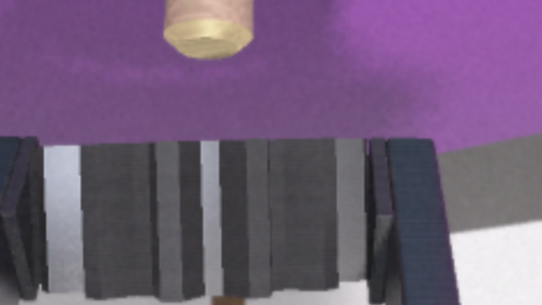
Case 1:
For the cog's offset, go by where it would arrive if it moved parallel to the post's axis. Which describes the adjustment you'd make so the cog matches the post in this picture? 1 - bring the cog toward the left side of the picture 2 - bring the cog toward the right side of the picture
2
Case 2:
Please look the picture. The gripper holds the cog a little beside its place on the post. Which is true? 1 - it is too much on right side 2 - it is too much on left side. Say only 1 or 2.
2
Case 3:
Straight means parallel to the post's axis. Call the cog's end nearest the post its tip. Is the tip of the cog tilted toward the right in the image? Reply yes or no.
no
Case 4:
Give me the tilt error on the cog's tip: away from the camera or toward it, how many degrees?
Toward the camera, 15°
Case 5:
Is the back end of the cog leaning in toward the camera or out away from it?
away
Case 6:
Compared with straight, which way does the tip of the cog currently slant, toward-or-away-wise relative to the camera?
Toward the camera
